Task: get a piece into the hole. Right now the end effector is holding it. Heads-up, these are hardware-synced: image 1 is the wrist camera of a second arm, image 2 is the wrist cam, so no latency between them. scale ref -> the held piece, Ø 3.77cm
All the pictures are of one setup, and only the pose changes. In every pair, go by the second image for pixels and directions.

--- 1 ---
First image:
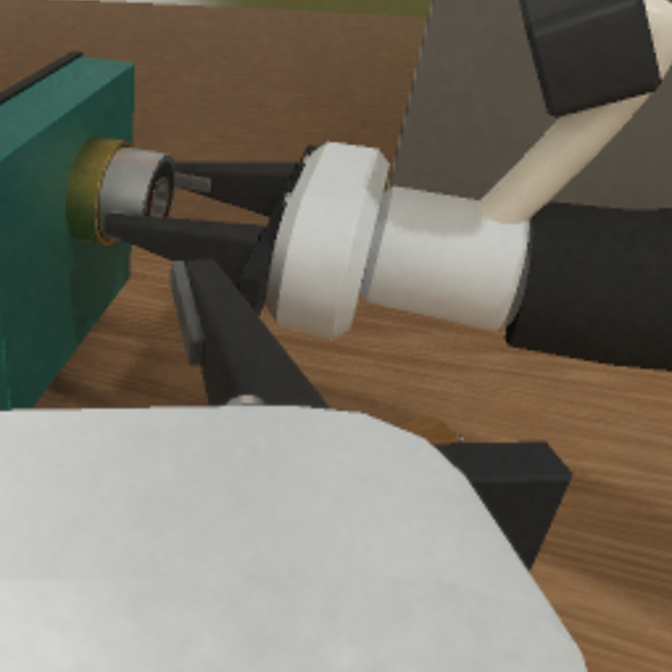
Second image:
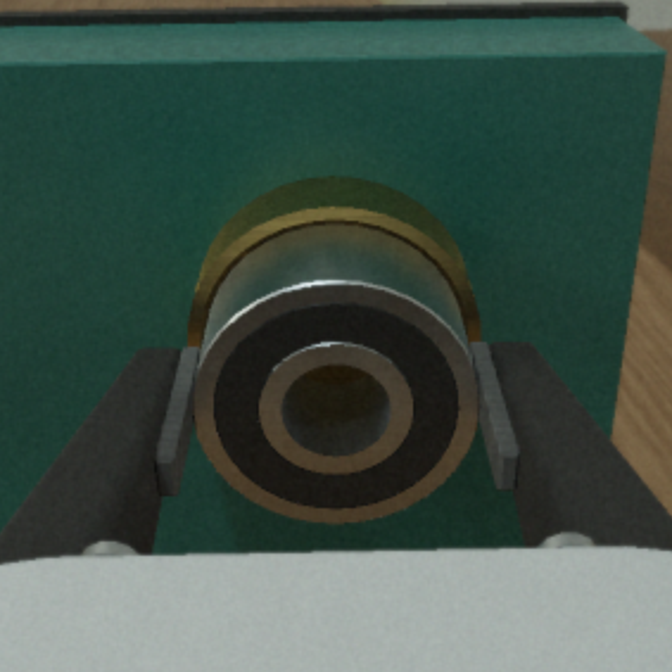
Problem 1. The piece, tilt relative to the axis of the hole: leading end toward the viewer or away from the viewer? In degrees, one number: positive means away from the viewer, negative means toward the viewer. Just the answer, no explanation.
0
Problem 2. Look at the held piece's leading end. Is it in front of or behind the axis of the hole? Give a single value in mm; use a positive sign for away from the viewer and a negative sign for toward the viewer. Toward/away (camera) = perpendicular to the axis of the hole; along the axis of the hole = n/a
-0.3
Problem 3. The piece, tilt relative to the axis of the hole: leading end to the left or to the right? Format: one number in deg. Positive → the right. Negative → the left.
0
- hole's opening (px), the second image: [334, 344]
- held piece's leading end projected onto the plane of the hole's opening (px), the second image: [335, 343]

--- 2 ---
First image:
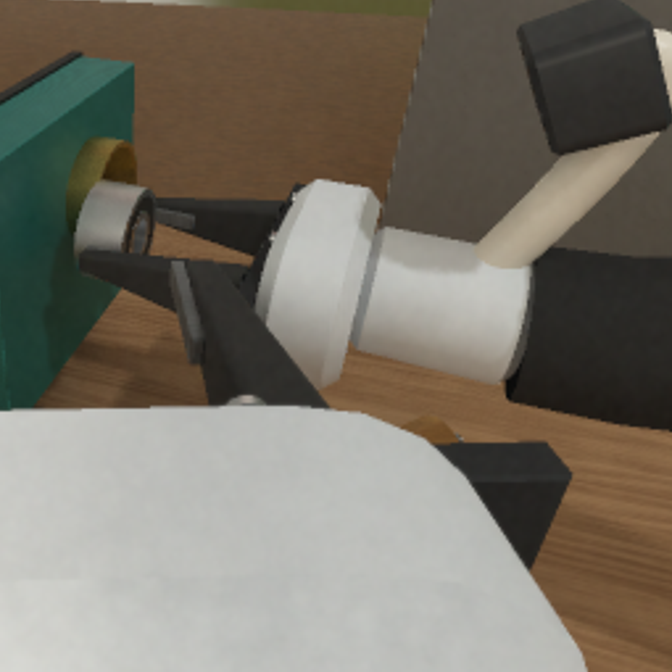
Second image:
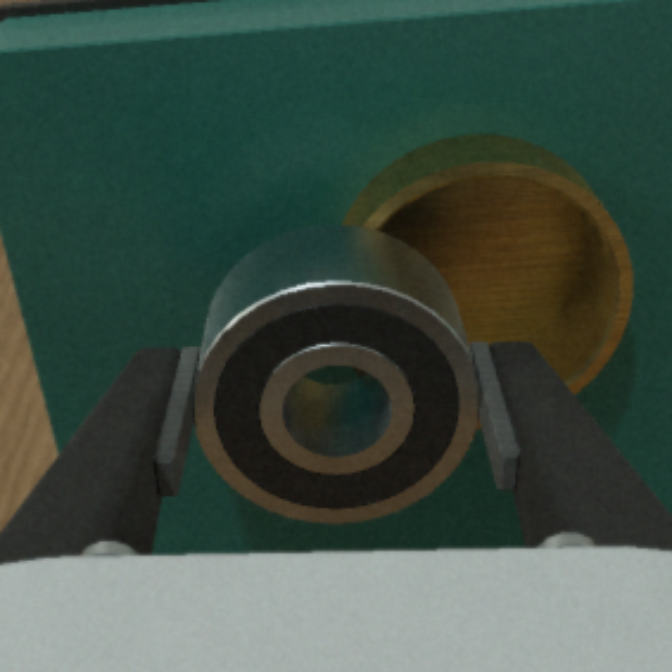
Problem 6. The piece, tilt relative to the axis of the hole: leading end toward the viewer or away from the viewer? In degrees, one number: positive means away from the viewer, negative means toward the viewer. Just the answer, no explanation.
-1
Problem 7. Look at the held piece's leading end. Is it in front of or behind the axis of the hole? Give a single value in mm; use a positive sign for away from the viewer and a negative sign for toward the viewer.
2.1
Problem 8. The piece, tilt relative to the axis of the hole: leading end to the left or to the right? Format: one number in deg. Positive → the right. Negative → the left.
-1
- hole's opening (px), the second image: [483, 305]
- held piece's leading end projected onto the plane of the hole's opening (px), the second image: [333, 341]

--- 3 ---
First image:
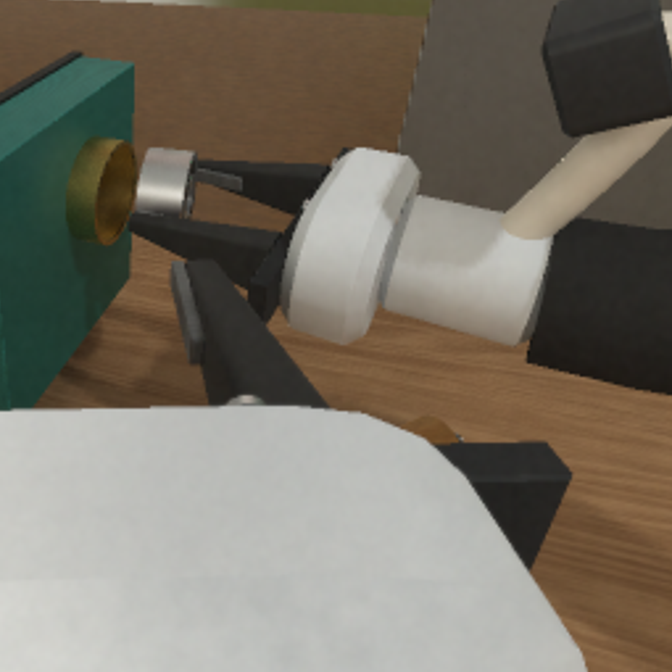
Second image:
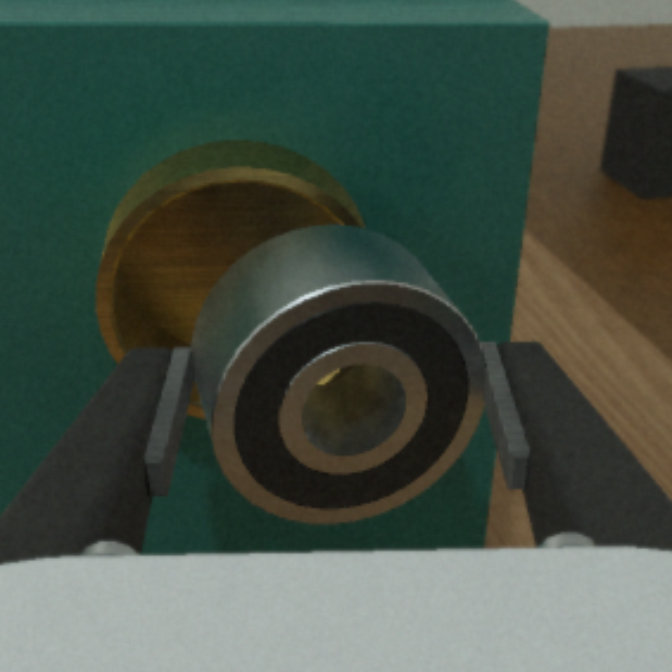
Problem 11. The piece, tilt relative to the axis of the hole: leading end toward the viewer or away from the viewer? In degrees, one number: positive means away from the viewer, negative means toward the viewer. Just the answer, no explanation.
-1
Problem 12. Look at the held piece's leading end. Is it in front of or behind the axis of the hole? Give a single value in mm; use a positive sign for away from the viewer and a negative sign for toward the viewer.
4.2
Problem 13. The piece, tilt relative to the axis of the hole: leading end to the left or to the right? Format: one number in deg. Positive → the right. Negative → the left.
-8
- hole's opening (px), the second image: [241, 303]
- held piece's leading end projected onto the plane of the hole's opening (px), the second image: [313, 317]

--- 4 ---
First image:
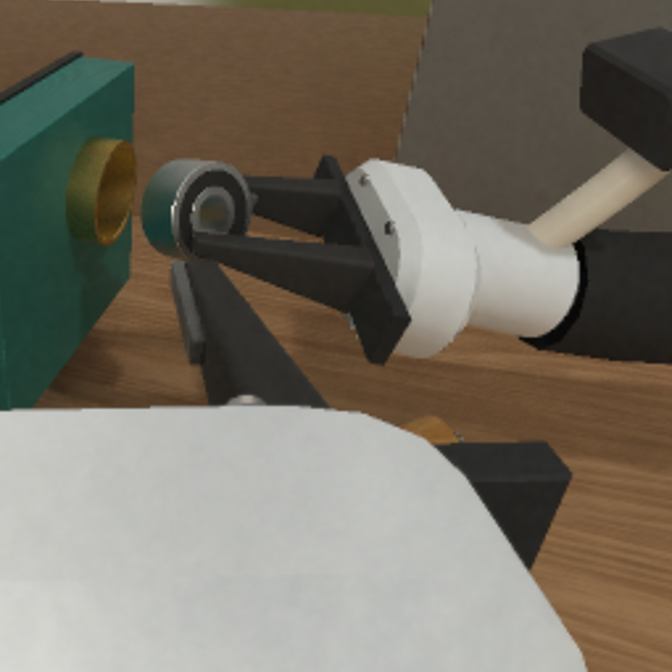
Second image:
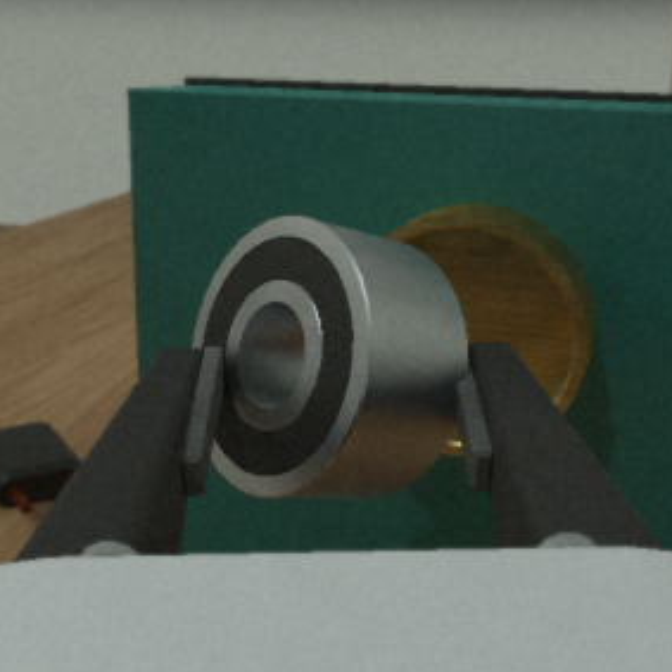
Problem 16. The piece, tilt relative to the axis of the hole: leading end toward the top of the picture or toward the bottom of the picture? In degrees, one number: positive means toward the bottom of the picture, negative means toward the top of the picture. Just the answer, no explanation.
18
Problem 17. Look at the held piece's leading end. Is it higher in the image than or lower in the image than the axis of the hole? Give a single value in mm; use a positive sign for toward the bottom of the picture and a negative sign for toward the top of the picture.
-3.1
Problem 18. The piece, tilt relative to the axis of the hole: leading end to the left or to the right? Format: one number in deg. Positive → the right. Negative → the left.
29
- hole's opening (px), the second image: [458, 339]
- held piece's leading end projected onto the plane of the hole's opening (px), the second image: [420, 318]

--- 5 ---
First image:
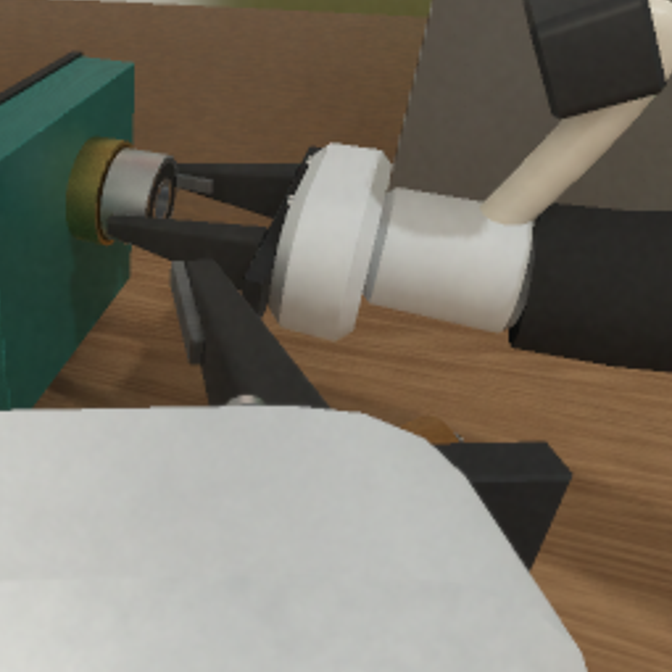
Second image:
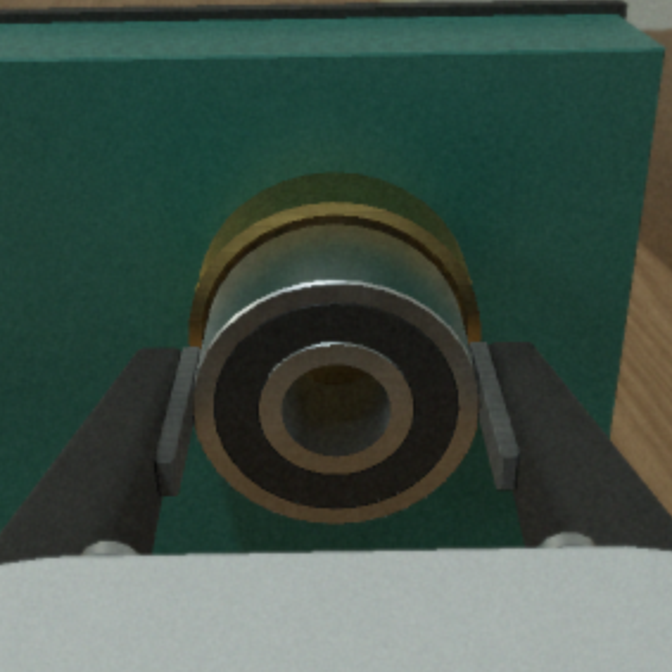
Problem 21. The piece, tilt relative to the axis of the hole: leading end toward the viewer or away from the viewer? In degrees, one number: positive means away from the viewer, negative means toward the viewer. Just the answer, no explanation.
0
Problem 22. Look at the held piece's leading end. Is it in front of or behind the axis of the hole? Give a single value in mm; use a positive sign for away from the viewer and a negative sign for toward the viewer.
0.0
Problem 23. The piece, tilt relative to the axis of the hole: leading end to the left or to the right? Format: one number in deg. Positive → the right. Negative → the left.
0
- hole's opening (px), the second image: [334, 339]
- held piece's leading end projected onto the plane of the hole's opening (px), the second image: [334, 339]

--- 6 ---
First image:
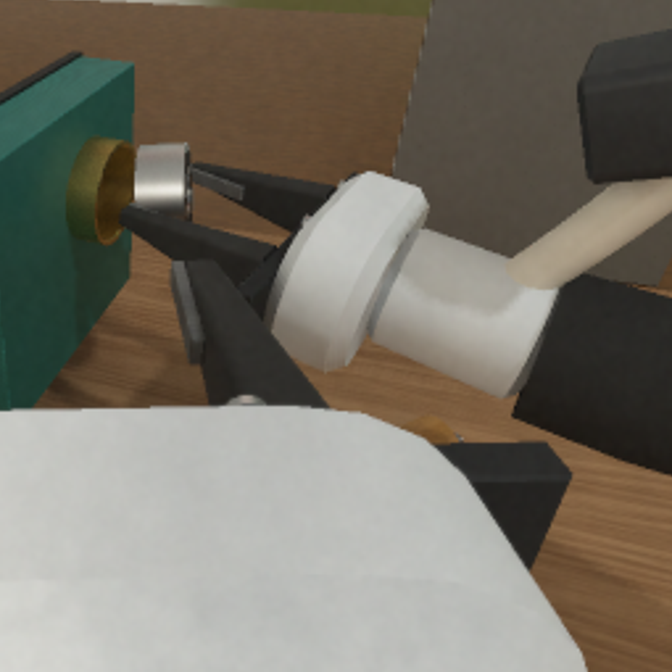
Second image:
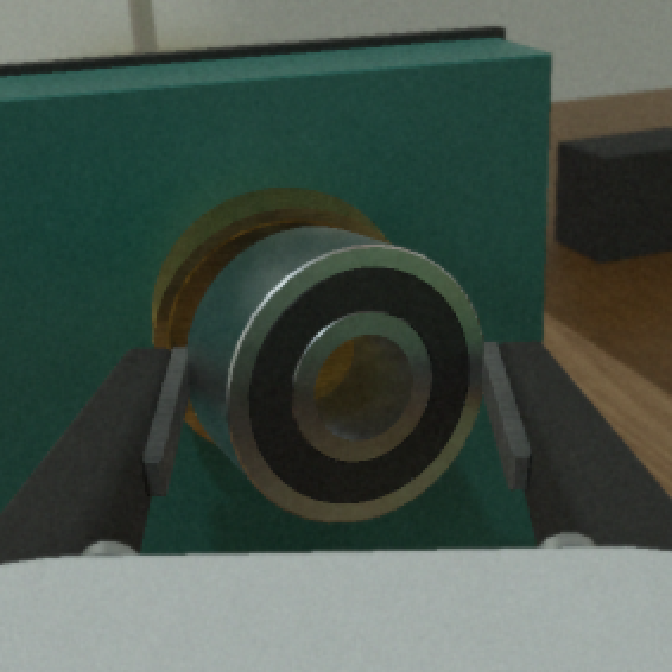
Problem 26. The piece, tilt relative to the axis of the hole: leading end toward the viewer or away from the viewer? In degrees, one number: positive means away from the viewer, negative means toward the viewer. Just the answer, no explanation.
3
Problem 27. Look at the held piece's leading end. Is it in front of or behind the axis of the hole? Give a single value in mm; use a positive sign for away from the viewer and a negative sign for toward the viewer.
-1.8
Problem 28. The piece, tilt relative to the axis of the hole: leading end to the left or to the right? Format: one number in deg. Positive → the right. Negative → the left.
-15
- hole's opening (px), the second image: [293, 340]
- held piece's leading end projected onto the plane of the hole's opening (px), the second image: [298, 327]
